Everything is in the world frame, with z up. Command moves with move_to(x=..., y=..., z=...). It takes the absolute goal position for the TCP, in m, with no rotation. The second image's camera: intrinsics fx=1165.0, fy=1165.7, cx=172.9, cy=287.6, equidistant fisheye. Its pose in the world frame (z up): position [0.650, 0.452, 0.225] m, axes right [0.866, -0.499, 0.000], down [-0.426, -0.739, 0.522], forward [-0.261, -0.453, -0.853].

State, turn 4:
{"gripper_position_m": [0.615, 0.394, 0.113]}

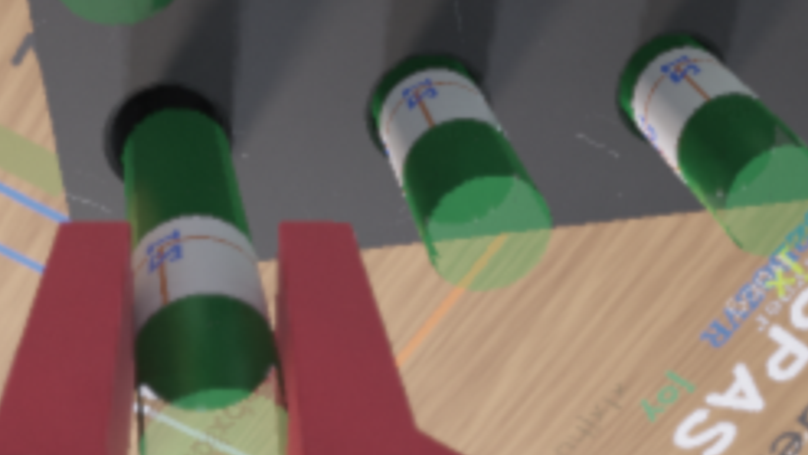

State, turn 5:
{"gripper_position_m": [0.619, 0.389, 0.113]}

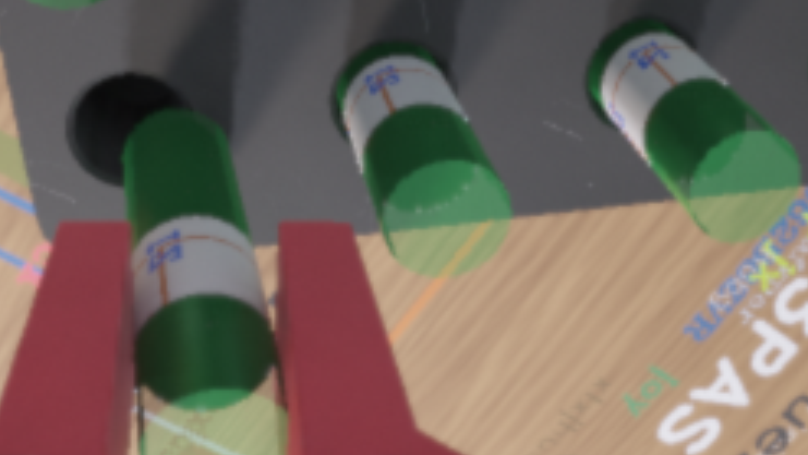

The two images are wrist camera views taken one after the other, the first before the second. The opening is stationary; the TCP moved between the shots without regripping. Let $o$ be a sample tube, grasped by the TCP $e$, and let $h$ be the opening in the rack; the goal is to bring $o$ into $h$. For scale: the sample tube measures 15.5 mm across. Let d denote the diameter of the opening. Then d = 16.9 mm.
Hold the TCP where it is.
move_to(x=0.619, y=0.389, z=0.113)
